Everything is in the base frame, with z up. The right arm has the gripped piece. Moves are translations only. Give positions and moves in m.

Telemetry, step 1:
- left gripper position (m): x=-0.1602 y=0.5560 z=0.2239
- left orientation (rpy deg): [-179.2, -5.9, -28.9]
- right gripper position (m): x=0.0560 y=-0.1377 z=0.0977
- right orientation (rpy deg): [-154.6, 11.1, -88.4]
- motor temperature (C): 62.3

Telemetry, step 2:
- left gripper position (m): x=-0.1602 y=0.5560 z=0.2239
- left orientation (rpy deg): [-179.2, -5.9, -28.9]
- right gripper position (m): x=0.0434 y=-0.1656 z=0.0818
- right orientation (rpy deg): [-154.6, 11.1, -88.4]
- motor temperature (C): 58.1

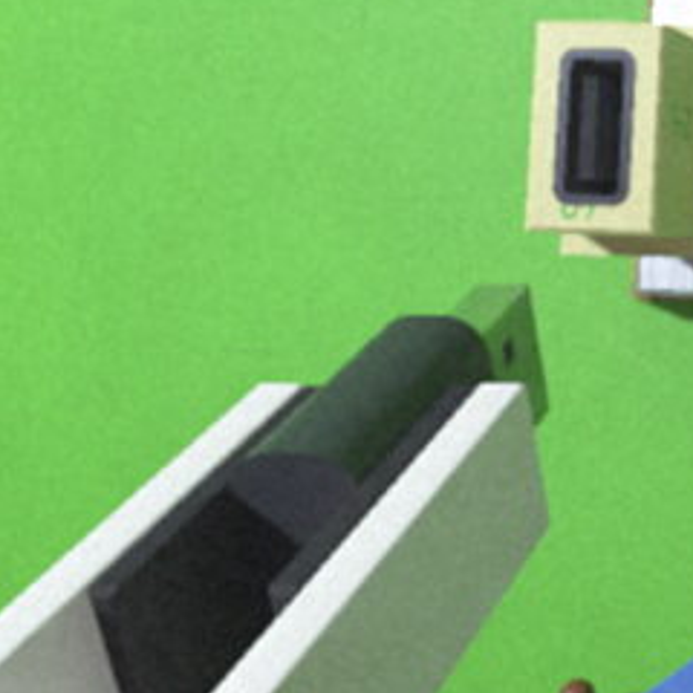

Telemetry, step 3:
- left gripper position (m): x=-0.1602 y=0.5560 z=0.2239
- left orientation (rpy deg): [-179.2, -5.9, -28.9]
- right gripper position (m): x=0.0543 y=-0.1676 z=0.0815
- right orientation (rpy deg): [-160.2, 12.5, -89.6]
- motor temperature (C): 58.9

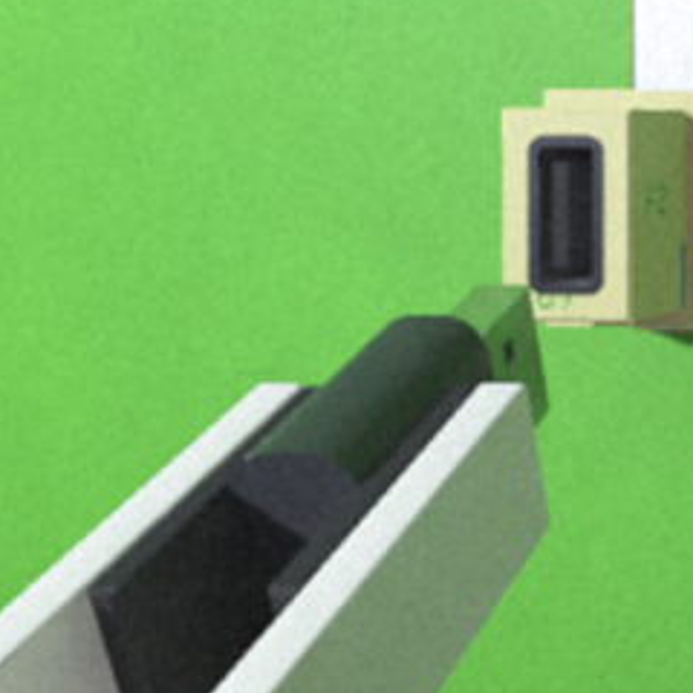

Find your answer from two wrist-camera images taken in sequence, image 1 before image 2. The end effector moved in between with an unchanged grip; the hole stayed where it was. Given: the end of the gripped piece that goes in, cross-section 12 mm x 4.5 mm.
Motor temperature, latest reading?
58.9 C
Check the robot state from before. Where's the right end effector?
x=0.0543 y=-0.1676 z=0.0815
